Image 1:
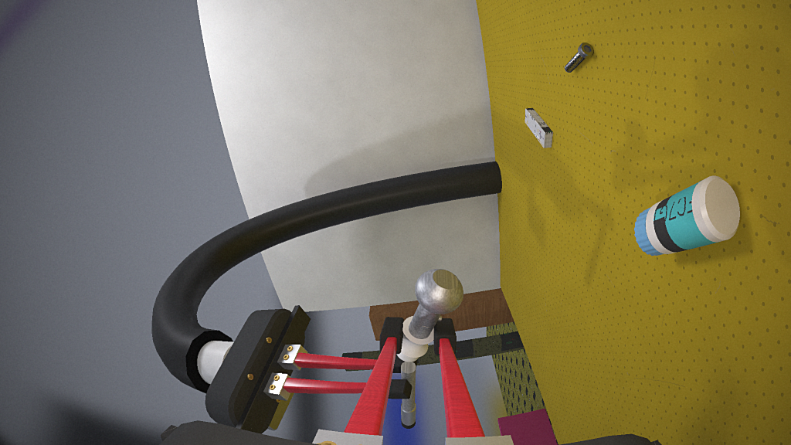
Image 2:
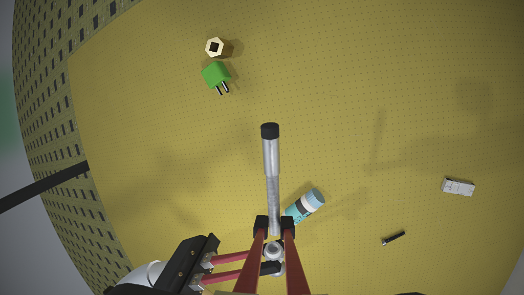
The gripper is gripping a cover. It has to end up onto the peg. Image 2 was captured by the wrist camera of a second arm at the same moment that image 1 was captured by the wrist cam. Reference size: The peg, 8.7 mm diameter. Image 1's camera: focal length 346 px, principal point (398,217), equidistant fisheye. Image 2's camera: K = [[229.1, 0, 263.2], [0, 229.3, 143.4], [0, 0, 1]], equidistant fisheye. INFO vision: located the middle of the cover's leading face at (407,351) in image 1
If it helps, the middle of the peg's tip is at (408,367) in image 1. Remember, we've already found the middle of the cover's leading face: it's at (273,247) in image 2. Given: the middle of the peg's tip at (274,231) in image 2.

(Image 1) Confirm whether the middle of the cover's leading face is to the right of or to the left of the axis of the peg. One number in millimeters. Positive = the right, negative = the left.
-0.4
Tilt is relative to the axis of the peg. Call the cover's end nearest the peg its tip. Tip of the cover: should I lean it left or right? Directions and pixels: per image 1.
Right.
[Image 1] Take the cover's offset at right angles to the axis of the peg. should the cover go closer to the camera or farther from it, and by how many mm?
farther from the camera, 2.1 mm
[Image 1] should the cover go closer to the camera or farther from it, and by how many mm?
farther from the camera, 2.1 mm
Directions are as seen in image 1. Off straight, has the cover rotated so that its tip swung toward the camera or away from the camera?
Away from the camera
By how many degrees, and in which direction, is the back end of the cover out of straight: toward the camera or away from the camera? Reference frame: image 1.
2°, toward the camera
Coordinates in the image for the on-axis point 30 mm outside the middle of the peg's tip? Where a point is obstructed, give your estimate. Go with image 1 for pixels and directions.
(408,337)
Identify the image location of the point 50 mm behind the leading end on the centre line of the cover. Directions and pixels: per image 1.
(439,291)
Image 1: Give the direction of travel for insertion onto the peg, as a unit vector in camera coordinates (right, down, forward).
[0.02, 0.83, 0.56]
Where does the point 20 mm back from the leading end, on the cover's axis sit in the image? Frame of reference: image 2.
(274,256)
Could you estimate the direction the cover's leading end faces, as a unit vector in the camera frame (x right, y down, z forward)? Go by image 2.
[-0.09, -0.77, -0.63]
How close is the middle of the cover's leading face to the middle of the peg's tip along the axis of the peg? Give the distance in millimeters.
19.4 mm
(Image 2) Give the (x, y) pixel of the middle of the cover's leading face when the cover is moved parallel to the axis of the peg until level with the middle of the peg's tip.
(272,231)
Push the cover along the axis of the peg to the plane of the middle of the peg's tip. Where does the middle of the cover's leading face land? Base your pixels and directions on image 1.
(407,370)
